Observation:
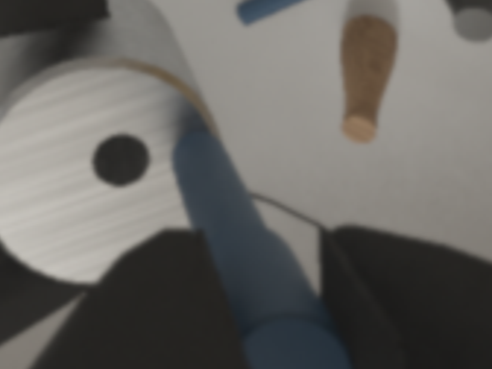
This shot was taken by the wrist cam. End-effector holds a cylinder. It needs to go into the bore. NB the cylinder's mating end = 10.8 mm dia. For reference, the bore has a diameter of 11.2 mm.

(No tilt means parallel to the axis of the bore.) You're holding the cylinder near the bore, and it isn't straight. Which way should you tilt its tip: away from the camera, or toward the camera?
toward
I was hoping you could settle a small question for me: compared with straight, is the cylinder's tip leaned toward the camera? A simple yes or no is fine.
No
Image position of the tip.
(199, 160)
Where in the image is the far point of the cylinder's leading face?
(208, 188)
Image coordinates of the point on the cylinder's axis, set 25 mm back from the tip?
(219, 208)
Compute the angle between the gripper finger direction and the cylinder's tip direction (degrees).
0
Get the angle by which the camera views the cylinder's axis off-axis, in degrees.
18
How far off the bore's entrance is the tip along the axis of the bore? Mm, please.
1.7 mm
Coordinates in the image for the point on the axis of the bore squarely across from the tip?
(122, 165)
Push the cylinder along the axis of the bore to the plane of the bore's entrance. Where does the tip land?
(197, 155)
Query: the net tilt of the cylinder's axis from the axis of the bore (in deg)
16
